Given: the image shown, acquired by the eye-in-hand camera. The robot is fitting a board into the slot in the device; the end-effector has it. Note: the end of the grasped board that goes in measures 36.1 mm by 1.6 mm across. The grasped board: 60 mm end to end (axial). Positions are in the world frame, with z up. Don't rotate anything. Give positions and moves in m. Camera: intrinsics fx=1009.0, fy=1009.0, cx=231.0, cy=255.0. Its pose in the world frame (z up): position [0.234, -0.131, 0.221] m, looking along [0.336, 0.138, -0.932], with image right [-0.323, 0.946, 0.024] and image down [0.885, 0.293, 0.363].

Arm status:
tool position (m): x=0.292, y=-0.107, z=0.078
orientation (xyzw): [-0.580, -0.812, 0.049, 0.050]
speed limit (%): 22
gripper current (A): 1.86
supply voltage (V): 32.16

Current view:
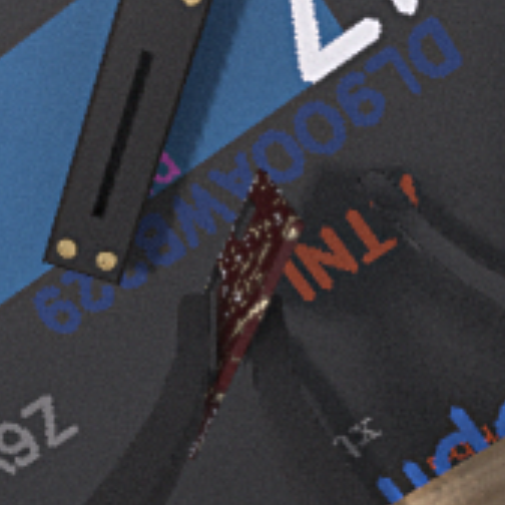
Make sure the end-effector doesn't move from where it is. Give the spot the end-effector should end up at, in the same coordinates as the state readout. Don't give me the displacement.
x=0.292, y=-0.107, z=0.078

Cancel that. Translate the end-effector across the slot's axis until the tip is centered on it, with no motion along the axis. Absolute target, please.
x=0.282, y=-0.132, z=0.078
